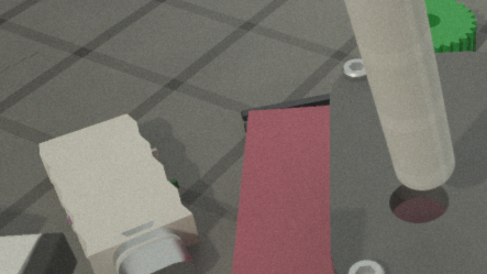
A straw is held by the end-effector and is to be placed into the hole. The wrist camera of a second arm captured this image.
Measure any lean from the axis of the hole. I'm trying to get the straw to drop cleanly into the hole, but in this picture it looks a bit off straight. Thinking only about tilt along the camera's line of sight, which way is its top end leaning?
Toward the camera

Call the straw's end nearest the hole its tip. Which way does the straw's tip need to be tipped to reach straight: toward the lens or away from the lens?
Toward the lens, by 14°.

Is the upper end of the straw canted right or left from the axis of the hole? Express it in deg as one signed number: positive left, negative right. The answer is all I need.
7

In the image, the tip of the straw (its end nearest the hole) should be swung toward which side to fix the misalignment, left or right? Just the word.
left

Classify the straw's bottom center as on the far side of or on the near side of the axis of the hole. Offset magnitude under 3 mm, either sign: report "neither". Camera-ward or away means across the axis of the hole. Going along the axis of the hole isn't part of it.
Near side

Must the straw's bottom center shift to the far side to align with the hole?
Yes
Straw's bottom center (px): (424, 164)
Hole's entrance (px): (419, 201)
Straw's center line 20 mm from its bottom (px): (406, 88)
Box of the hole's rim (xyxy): [389, 180, 449, 223]
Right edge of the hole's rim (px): (449, 200)
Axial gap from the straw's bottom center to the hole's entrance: 12 mm
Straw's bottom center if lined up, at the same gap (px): (417, 149)
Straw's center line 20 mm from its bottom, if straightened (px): (421, 64)
